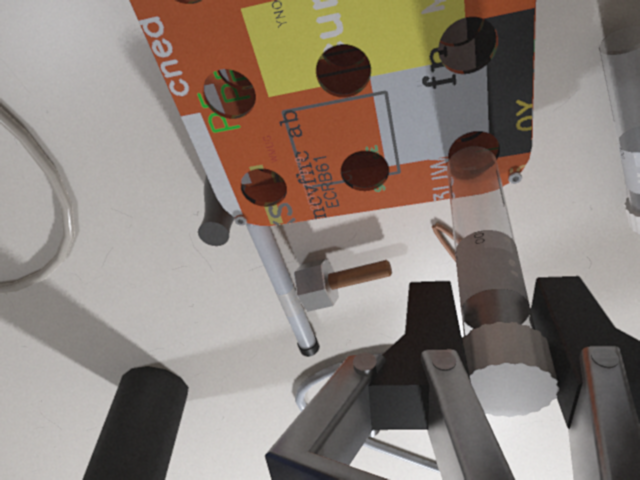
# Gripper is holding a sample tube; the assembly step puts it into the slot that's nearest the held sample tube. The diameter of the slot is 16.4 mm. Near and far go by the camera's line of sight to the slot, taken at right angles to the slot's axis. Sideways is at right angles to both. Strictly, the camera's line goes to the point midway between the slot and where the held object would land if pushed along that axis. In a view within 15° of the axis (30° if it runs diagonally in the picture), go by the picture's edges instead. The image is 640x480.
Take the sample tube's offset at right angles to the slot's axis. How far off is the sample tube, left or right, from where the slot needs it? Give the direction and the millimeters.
1.8 mm left
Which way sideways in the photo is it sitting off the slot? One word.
left
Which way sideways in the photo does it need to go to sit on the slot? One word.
right
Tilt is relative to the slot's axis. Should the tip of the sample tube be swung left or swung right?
It should be swung left.
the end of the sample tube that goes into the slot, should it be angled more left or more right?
left
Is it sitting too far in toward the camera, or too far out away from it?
Too far out away from it
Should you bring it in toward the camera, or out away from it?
In toward the camera
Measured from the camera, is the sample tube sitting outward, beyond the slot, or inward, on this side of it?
Outward
